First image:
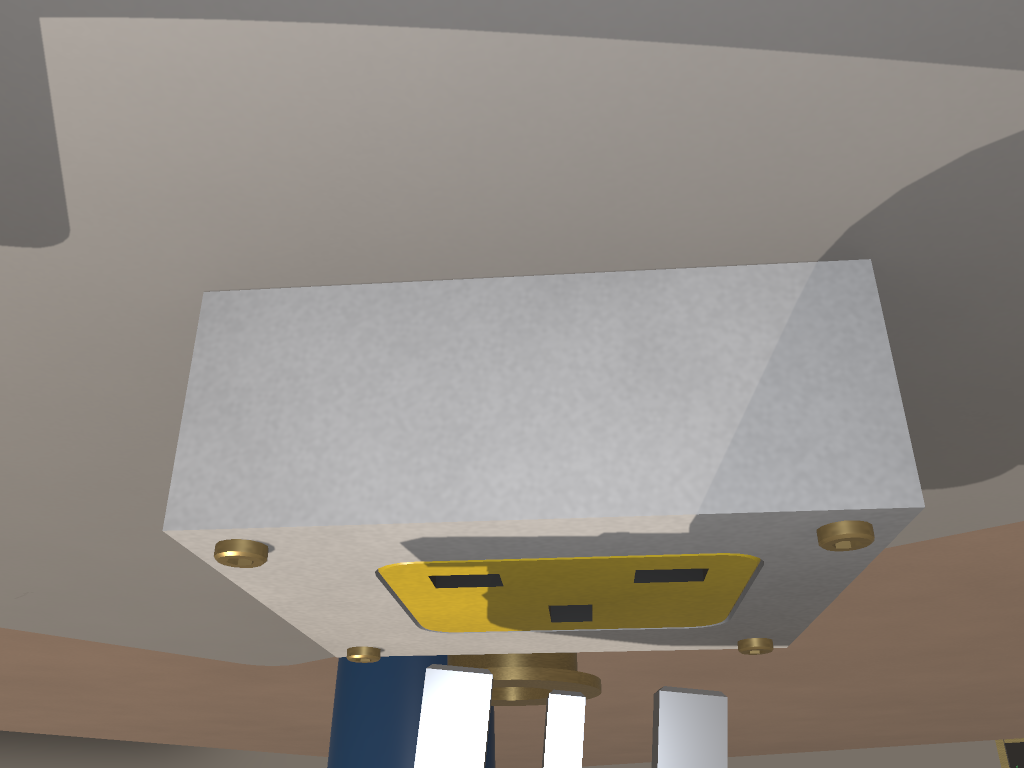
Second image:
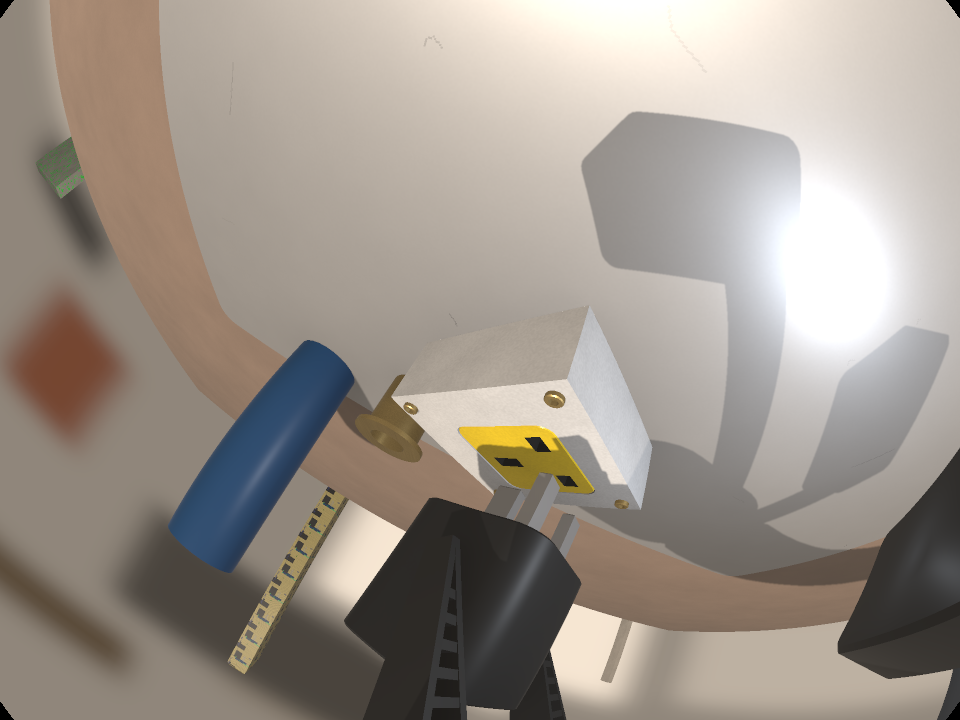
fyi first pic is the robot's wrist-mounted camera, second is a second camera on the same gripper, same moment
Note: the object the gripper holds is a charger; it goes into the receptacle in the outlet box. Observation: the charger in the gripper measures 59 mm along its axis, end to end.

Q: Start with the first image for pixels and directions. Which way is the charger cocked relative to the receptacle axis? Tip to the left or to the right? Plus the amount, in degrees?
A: Right, 6°

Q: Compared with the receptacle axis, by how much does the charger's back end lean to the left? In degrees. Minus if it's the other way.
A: 6

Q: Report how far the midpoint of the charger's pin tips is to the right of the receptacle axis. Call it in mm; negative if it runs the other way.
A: -0.4

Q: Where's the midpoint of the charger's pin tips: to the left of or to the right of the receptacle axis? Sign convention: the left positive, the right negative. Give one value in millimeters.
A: 0.4

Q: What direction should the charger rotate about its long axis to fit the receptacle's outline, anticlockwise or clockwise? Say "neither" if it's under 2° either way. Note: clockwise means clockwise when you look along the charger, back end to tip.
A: Anticlockwise

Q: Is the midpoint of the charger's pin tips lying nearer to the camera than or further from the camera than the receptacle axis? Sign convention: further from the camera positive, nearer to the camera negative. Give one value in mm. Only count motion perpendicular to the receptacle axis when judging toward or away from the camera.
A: -6.6

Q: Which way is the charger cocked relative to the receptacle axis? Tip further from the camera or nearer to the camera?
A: Nearer
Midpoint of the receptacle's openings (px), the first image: (569, 599)
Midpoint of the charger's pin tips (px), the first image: (569, 687)
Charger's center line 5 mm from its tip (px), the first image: (566, 738)
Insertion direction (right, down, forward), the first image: [-0.01, -0.89, 0.45]
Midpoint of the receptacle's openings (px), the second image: (527, 463)
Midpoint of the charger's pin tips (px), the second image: (533, 494)
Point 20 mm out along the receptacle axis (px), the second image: (505, 519)
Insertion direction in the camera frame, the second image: [0.39, -0.71, 0.59]
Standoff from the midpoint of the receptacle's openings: 10.9 mm
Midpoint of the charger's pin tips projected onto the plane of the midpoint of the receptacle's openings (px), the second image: (545, 463)
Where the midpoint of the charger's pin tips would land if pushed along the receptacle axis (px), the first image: (566, 585)

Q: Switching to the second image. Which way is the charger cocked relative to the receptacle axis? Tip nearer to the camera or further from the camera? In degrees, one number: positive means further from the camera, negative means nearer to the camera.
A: 3

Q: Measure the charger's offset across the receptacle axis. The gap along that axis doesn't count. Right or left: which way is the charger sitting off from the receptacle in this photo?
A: right
